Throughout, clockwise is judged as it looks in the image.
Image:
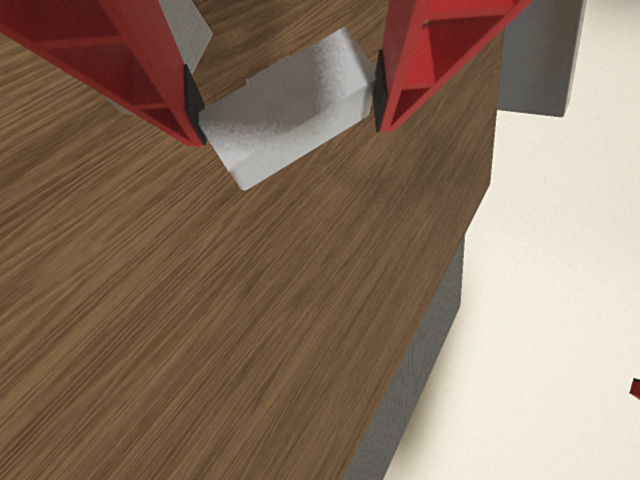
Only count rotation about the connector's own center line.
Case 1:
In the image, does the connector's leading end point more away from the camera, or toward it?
Away

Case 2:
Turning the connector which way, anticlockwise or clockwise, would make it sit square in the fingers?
Clockwise
